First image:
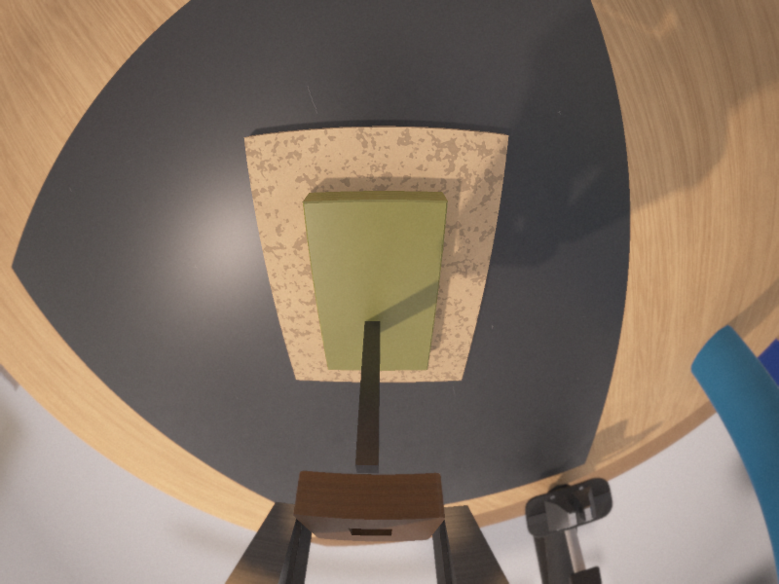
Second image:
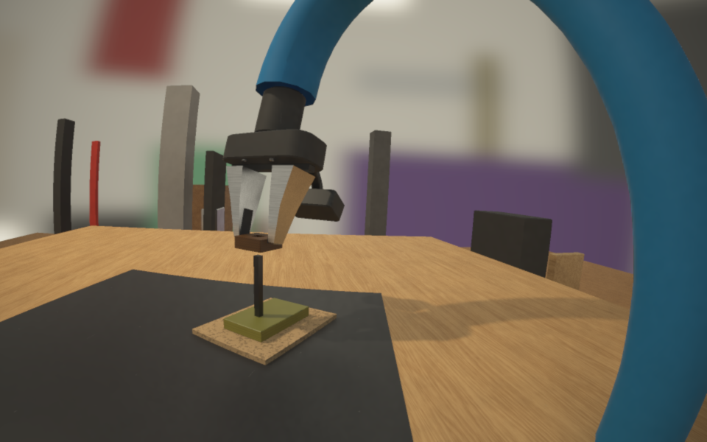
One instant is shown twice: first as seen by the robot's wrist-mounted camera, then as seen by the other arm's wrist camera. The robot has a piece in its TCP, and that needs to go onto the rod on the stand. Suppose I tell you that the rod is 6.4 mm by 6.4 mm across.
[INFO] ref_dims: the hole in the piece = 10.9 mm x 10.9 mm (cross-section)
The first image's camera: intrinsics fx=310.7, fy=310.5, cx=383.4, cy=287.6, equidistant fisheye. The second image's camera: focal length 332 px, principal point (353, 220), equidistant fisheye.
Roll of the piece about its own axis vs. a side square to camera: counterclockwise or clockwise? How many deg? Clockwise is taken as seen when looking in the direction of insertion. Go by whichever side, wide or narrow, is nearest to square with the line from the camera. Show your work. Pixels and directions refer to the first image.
Across its leading end, its midline runs from (311, 491) to (432, 492)
Square to the camera, that would run from (311, 490) to (432, 493)
So it's rolled about 2° counterclockwise
So: counterclockwise, 2°
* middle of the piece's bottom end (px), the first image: (371, 494)
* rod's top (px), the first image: (367, 469)
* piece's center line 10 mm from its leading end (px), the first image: (370, 527)
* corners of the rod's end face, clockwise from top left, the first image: (355, 464), (378, 465), (378, 473), (356, 472)
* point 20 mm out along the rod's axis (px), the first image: (365, 535)
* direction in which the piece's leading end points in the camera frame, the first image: [0.00, -0.57, 0.82]
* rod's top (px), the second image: (258, 255)
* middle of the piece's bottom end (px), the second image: (258, 248)
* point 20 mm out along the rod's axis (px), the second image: (258, 234)
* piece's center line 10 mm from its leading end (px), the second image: (258, 237)
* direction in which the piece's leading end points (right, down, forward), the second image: [-0.05, 0.99, 0.09]
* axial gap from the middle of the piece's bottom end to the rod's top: 7.5 mm
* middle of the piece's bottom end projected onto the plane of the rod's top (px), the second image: (258, 255)
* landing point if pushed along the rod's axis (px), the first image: (372, 470)
